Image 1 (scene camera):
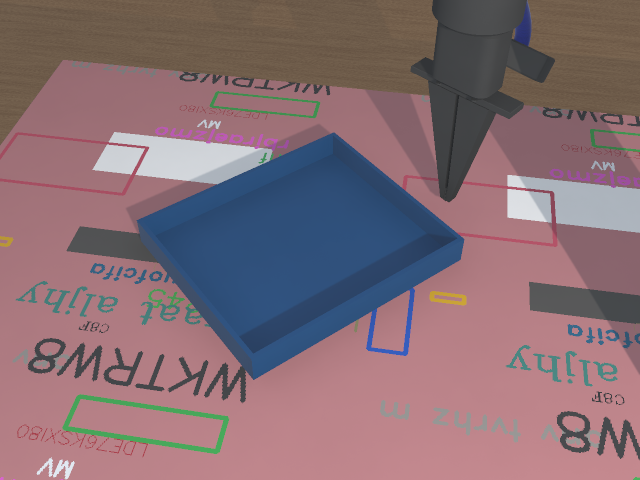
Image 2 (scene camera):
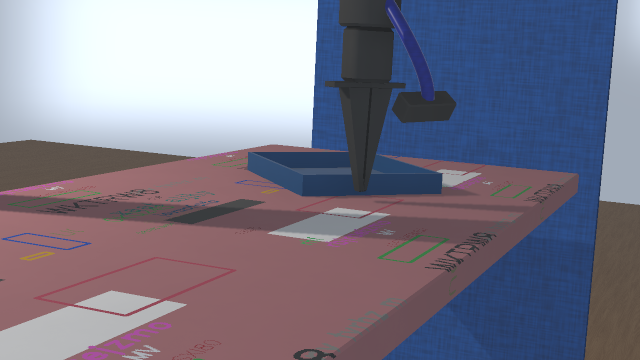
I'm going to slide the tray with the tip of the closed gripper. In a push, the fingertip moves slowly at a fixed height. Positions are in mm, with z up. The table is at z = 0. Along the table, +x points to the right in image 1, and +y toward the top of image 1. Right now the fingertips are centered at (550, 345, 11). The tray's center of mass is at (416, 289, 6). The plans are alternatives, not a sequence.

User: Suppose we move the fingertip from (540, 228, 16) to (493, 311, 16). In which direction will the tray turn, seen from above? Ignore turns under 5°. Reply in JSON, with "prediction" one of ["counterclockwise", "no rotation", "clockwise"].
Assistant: {"prediction": "counterclockwise"}

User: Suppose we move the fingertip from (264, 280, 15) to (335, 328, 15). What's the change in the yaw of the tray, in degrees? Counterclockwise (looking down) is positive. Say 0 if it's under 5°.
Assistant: -17

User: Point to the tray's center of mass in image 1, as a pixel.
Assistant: (299, 245)

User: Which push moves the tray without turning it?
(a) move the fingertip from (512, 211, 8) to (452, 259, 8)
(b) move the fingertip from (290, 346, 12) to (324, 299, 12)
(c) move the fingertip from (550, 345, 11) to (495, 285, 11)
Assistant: (a)

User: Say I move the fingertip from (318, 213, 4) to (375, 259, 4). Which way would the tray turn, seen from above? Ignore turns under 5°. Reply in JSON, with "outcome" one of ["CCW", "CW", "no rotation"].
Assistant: {"outcome": "no rotation"}

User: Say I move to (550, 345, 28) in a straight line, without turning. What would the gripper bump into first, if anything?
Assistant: Nothing

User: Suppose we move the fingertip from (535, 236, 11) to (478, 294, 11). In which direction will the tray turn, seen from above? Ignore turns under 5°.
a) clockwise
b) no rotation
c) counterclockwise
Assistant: c

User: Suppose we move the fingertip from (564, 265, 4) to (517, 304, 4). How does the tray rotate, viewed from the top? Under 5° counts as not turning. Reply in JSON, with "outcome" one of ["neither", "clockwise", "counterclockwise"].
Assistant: {"outcome": "counterclockwise"}

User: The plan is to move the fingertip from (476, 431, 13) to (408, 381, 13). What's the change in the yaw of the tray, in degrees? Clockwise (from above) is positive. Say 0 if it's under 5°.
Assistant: -16

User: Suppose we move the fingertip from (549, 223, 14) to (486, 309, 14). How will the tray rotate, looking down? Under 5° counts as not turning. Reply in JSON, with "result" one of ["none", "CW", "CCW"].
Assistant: {"result": "CCW"}
